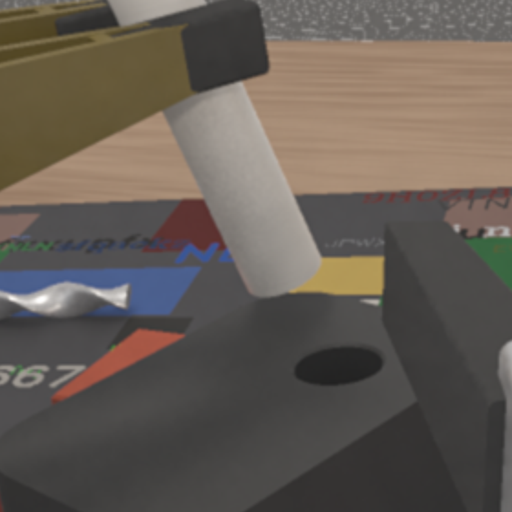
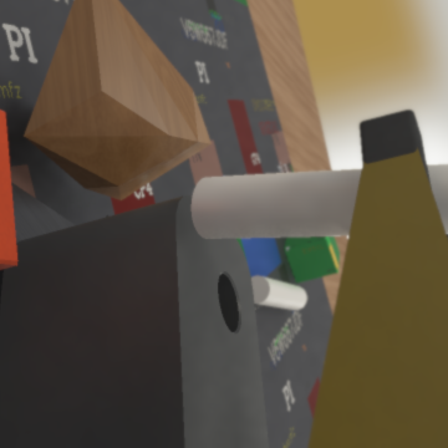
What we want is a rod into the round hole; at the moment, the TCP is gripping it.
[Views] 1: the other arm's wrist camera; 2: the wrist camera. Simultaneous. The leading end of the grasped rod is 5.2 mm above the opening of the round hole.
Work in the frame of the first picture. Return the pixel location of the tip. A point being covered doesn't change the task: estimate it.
(284, 272)
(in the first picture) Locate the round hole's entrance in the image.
(338, 363)
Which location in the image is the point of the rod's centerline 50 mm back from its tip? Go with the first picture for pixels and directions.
(161, 10)
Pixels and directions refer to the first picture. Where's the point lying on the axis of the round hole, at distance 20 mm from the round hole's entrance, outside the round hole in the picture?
(323, 241)
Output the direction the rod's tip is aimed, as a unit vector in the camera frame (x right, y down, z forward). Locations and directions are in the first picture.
[0.40, 0.81, 0.43]
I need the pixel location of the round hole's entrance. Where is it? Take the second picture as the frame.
(230, 302)
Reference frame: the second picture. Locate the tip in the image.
(207, 207)
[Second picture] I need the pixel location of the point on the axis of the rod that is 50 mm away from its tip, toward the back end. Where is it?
(432, 198)
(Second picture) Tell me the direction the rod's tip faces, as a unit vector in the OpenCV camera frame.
[-0.92, 0.10, 0.38]
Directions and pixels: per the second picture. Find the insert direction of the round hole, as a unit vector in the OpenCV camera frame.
[-0.95, 0.28, 0.16]
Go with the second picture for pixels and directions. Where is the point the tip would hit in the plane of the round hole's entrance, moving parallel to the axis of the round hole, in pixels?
(185, 213)
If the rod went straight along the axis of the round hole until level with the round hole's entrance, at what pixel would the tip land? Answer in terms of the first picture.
(287, 301)
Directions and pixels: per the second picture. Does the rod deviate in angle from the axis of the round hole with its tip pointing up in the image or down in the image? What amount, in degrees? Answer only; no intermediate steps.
up, 11.9 deg
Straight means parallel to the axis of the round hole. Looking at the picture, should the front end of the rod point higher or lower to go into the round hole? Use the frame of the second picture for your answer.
lower
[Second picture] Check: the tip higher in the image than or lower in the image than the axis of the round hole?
higher
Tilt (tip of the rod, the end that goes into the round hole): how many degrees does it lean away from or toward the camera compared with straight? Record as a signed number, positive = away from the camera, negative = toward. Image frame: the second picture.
12.0°
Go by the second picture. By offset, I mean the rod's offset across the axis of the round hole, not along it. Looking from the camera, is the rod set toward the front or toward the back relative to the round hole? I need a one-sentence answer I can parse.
It is set toward the front.
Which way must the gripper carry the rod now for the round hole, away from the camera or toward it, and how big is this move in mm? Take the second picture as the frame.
Away from the camera, 16 mm.
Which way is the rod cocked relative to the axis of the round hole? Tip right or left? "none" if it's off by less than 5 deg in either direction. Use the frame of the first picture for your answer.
right
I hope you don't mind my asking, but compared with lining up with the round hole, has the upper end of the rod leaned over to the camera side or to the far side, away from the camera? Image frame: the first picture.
Camera side
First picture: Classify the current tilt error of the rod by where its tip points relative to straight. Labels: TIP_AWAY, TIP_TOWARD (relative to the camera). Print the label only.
TIP_AWAY
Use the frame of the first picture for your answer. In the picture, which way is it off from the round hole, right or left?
left
